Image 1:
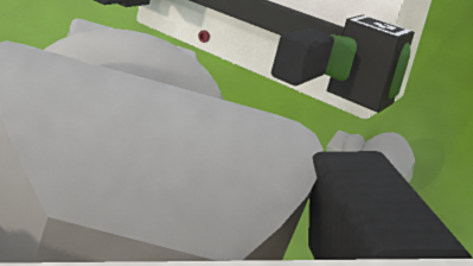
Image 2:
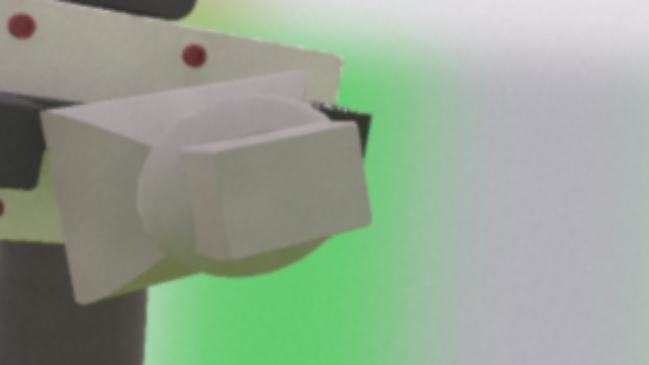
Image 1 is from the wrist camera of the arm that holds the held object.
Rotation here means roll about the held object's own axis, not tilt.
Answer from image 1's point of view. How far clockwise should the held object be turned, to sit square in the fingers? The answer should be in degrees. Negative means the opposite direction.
-18
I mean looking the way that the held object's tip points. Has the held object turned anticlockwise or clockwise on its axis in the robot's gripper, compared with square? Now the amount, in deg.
Clockwise, 18°
